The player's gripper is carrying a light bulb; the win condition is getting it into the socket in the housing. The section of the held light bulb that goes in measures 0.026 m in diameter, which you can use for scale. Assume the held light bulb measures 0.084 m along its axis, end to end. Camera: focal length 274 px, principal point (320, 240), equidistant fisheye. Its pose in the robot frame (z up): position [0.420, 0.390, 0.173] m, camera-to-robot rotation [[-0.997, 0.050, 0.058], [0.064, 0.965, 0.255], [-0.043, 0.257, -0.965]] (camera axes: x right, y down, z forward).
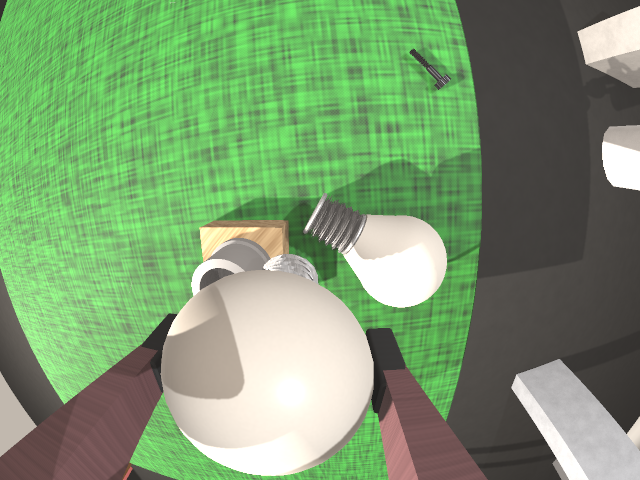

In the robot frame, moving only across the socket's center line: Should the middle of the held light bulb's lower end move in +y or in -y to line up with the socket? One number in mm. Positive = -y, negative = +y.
-9.5
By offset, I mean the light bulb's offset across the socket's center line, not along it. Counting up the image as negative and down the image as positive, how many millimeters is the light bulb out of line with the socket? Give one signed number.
-11.8 mm
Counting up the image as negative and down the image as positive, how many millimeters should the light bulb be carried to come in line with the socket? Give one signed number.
+11.8 mm
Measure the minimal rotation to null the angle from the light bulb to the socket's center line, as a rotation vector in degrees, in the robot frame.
[1, 3, 0]
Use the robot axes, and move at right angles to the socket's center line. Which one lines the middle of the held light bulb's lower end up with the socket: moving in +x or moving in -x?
+x
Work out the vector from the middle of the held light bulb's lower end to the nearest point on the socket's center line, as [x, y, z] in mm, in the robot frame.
[36.7, 9.5, 0.0]
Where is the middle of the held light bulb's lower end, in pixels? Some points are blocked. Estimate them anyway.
(289, 280)
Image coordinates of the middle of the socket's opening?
(222, 292)
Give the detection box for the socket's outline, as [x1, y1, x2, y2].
[199, 268, 247, 314]
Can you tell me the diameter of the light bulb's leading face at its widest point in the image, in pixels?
54 px
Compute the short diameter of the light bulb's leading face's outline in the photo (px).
48 px
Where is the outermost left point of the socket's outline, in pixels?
(199, 290)
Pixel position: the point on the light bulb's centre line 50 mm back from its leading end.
(271, 354)
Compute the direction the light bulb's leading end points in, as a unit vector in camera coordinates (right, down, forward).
[0.00, -0.28, 0.96]
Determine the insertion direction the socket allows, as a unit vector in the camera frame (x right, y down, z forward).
[0.04, -0.26, 0.97]
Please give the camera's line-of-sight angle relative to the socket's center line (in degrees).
34°
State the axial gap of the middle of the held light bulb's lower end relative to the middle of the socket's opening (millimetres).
8.2 mm
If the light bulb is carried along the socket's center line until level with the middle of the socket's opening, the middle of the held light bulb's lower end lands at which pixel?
(291, 273)
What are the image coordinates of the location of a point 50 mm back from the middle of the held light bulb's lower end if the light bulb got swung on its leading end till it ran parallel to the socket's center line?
(263, 350)
